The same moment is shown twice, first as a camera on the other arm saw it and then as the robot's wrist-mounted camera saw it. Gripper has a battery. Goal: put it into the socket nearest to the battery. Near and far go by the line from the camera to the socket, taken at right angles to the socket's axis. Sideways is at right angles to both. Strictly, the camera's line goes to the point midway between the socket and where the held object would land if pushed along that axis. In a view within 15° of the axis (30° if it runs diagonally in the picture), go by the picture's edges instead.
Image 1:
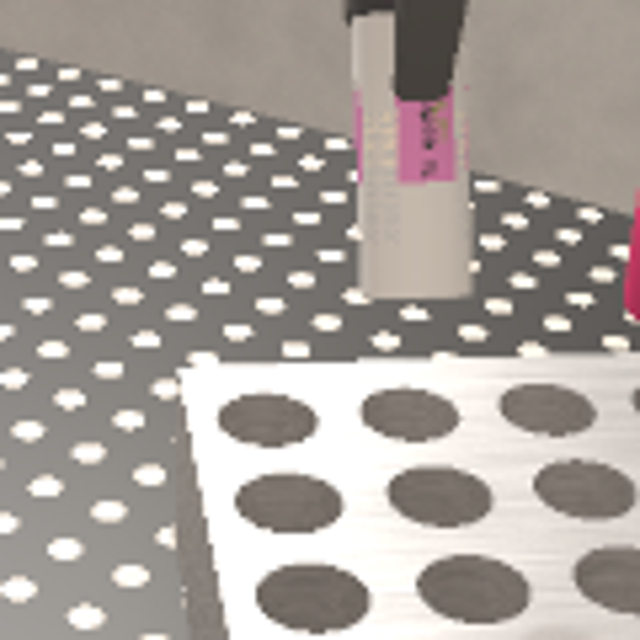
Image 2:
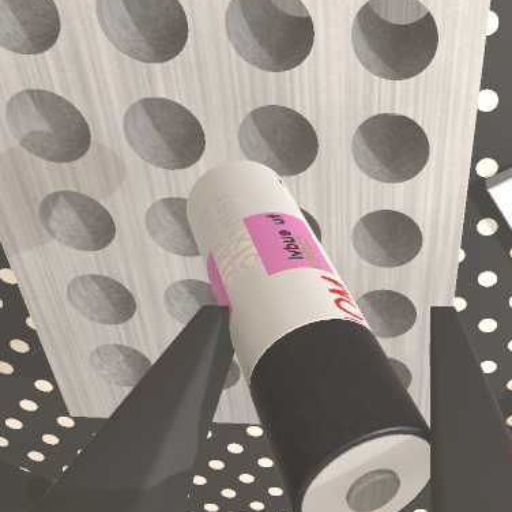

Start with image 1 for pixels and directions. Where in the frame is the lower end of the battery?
(416, 296)
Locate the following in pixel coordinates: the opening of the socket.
(440, 495)
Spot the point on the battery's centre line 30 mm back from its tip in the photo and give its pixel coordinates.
(411, 111)
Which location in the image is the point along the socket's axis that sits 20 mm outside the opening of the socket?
(451, 397)
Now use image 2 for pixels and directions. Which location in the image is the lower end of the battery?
(238, 204)
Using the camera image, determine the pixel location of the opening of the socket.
(278, 142)
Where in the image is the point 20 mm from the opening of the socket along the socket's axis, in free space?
(261, 185)
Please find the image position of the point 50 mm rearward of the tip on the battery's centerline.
(328, 395)
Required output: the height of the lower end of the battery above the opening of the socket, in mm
39.4 mm
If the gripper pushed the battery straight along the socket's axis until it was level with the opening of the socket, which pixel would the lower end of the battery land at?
(277, 112)
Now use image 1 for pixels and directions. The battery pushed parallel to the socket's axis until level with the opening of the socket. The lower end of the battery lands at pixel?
(397, 497)
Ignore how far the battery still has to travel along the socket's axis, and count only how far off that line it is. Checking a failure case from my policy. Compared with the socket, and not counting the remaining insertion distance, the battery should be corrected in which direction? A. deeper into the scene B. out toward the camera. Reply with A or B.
A
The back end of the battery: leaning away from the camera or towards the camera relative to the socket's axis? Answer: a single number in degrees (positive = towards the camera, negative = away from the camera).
-25
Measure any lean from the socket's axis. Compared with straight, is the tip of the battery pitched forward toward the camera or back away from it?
The tip is pitched forward toward the camera.
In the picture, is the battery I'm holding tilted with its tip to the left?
No
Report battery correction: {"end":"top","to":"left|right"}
{"end":"top","to":"right"}
